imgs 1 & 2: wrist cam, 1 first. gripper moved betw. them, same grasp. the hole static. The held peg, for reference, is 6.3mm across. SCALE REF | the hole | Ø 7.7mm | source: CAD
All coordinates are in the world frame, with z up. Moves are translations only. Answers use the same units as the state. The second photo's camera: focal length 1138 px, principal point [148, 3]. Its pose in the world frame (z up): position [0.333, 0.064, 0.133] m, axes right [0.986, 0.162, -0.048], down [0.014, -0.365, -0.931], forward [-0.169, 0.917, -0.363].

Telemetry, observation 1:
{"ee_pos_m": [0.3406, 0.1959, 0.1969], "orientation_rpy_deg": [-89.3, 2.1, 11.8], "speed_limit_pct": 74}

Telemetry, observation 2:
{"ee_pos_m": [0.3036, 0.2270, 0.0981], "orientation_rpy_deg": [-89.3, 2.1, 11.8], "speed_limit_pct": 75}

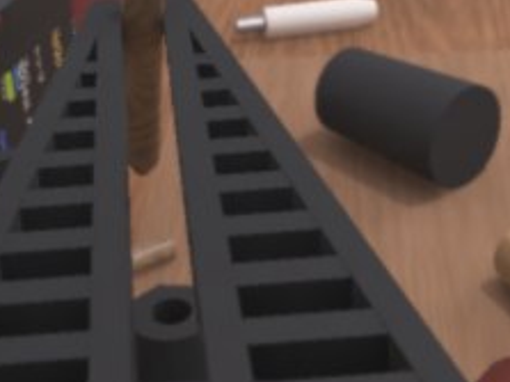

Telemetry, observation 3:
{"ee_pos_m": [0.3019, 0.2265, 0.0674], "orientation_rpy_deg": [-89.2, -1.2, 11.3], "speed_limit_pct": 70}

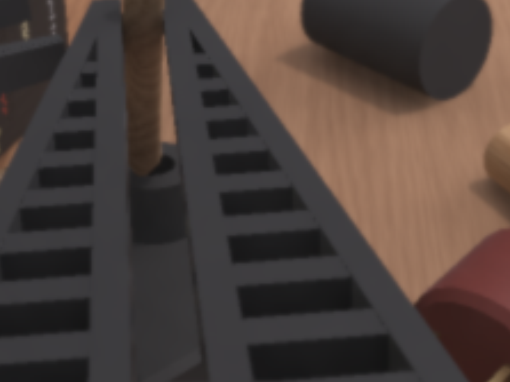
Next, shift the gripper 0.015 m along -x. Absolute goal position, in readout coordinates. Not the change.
[0.2869, 0.2265, 0.0674]
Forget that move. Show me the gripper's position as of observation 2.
[0.3036, 0.2270, 0.0981]
